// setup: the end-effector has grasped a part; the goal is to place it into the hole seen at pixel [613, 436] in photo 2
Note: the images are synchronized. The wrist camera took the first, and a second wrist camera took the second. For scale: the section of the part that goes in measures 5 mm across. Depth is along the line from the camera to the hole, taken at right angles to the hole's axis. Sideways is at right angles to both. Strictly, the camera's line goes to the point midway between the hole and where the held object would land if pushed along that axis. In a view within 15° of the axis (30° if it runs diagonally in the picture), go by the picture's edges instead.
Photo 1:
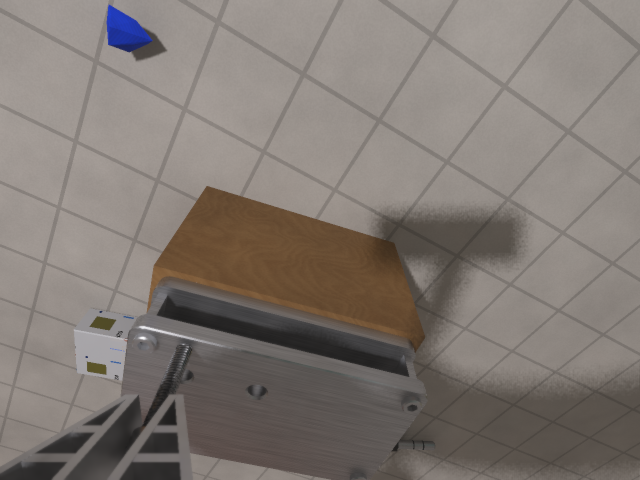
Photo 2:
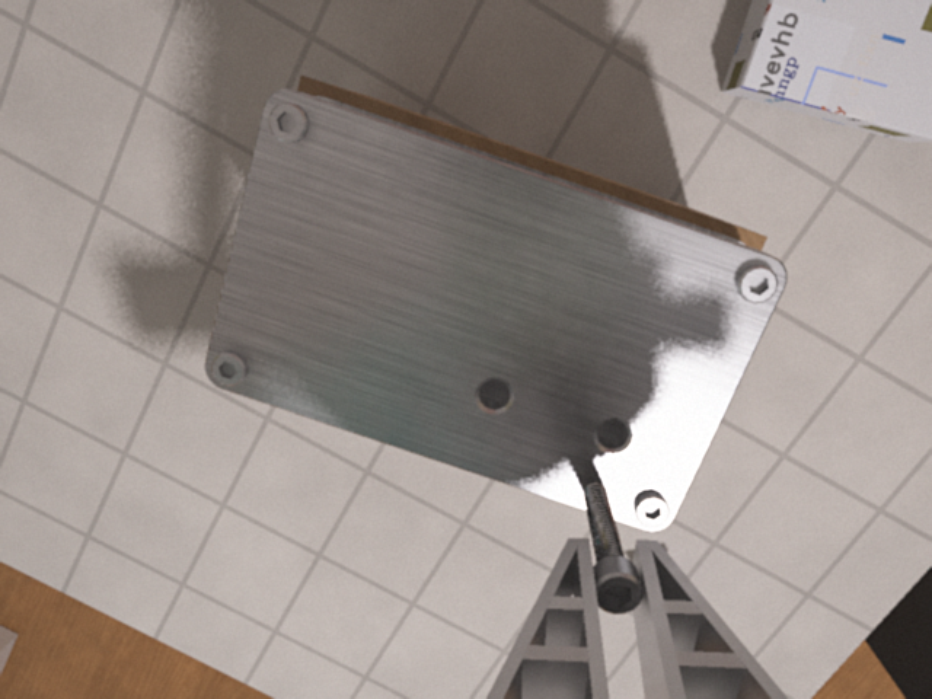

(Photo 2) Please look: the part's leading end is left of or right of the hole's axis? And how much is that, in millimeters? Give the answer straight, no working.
left, 6.3 mm
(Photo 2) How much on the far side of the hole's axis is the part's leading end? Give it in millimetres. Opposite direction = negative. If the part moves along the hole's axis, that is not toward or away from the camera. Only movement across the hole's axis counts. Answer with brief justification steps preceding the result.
Photo 2: tip at (595, 492), hole at (613, 436)
Photo 1: tip at (184, 348), hole at (182, 376)
Let g be the gap along the axis, d the offset away from photo 2's camera, and s the offset to the right in photo 2
s ≈ -6.3 mm
In photo 2 it looks 9.8 mm out along the axis: 0.42 g + 0.91 d + 0.05 s = 9.8
In photo 1 it looks -7.5 mm out along the axis: 0.79 g - 0.47 d + 0.4 s = -7.5
Solving: g = 0.2 mm, d = 11.0 mm
So: 11.0
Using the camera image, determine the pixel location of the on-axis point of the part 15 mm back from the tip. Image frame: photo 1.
(167, 389)
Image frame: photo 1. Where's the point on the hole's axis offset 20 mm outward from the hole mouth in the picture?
(159, 434)
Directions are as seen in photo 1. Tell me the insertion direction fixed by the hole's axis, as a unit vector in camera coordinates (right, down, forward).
[0.00, -0.50, 0.86]
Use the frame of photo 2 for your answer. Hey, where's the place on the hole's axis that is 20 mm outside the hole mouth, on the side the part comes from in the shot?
(629, 483)
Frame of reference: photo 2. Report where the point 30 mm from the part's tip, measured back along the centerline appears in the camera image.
(615, 582)
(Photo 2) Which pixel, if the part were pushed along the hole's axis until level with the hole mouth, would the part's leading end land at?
(595, 492)
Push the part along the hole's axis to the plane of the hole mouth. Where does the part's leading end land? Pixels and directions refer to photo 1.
(184, 348)
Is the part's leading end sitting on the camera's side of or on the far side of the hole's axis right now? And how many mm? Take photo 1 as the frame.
camera's side, 12.5 mm
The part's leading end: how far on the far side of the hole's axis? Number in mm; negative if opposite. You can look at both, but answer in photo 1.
-12.5
